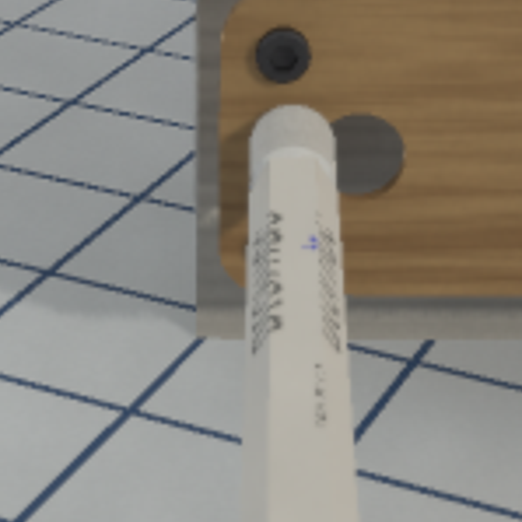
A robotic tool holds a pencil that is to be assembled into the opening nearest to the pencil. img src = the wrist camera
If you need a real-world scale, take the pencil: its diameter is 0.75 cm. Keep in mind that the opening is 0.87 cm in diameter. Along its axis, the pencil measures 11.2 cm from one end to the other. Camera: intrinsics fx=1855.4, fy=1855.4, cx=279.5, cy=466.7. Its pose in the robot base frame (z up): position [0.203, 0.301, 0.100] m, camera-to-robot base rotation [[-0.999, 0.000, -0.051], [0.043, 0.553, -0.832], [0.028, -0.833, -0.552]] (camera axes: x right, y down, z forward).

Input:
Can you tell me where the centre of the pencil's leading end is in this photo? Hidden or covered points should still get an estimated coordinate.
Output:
(292, 139)
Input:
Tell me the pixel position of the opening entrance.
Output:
(358, 158)
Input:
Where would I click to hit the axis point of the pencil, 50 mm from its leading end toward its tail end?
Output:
(297, 435)
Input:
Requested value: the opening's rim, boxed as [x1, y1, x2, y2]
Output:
[311, 114, 405, 201]
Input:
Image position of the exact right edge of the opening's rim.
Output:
(405, 150)
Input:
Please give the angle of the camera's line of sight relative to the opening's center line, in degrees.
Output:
25 degrees
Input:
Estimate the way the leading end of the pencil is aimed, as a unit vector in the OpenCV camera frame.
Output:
[0.00, -0.55, 0.84]
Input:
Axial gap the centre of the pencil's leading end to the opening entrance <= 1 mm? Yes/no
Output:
yes
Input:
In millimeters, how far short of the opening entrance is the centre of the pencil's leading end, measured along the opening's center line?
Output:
0.3 mm
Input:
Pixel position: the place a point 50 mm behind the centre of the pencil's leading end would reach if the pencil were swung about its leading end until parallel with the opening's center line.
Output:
(328, 438)
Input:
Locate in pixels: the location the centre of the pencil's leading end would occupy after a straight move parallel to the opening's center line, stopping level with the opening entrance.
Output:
(292, 138)
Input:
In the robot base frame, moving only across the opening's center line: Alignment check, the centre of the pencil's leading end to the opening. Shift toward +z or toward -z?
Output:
-z
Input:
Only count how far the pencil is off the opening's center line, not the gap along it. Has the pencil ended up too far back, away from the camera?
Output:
No
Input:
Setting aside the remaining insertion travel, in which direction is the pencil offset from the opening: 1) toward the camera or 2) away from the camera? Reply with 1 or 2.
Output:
1
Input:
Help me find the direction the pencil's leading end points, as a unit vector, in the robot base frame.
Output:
[-0.04, -1.00, 0.00]
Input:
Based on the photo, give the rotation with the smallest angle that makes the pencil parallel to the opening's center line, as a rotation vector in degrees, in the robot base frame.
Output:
[0, 0, 2]
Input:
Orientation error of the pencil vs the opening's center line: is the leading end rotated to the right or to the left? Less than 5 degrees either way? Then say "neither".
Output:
neither
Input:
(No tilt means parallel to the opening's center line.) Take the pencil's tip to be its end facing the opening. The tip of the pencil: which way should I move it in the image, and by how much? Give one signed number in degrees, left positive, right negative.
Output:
2°
